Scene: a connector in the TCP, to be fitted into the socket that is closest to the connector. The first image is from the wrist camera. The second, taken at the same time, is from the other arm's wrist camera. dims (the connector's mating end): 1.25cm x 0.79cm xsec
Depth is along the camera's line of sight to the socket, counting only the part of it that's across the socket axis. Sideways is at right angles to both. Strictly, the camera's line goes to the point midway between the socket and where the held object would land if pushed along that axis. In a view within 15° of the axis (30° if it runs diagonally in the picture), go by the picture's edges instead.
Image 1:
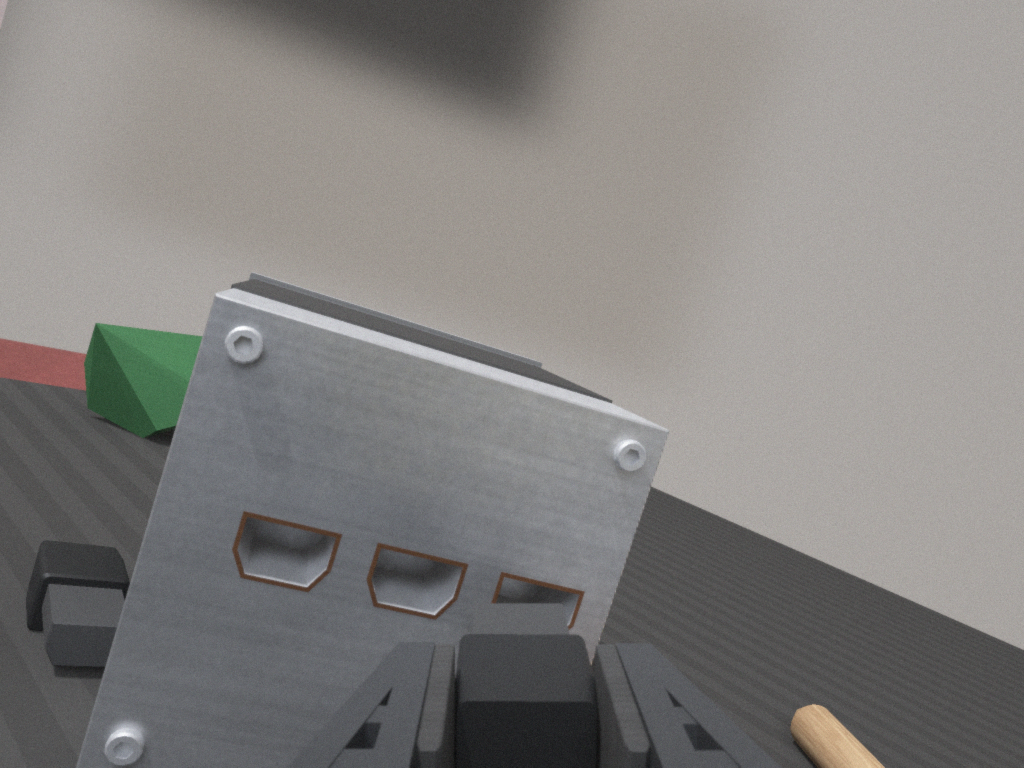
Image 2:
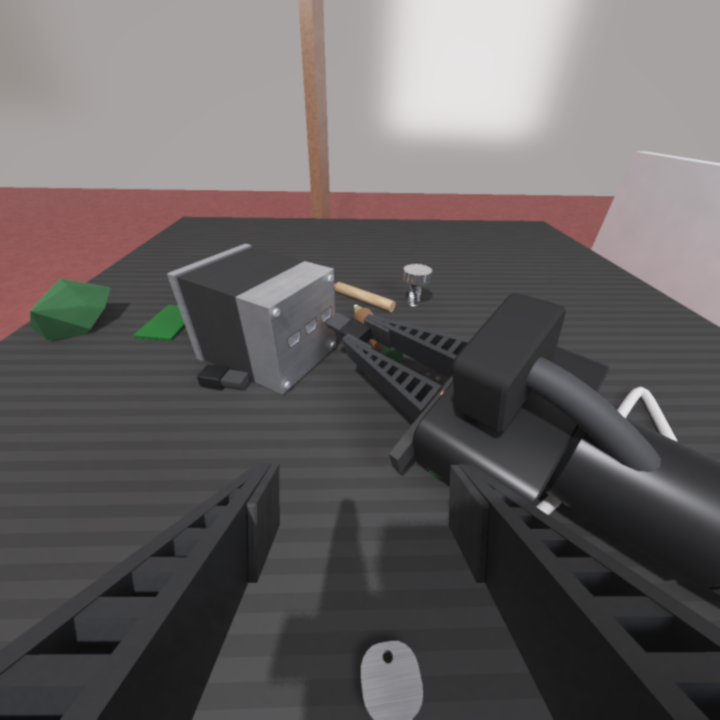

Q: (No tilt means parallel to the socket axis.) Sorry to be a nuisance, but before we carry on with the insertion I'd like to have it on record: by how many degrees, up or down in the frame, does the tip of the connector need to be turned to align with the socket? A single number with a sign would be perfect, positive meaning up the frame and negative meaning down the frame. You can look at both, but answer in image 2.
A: -7.9°

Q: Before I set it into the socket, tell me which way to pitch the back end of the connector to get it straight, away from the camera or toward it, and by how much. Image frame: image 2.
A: Away from the camera by 10.2°

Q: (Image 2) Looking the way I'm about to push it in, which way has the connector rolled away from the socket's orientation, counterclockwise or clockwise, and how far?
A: Counterclockwise, 17.1°.

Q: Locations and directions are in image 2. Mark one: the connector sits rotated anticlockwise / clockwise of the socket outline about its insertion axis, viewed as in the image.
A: anticlockwise

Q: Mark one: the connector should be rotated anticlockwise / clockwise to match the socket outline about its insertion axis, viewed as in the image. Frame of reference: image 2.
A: clockwise

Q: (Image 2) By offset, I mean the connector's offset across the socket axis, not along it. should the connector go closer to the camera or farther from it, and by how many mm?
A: farther from the camera, 3.8 mm

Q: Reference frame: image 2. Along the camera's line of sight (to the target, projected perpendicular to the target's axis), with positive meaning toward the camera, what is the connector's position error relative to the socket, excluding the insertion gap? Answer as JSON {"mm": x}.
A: {"mm": 3.8}

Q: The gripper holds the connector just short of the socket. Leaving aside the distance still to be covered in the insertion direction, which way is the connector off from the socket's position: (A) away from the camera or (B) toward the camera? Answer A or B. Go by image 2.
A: B

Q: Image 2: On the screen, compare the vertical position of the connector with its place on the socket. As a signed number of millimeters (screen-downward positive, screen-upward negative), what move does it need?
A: -3.0 mm

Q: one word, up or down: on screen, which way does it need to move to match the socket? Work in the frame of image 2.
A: up
